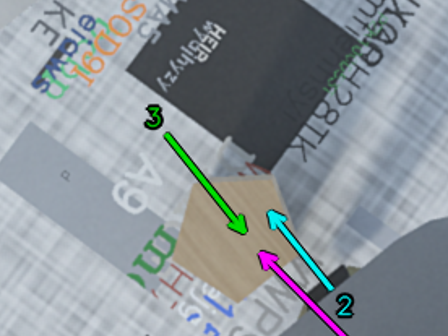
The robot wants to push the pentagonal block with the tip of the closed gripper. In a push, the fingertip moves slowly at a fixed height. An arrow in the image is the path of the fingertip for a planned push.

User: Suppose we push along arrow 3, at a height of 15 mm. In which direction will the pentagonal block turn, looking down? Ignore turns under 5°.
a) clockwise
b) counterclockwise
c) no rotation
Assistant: c
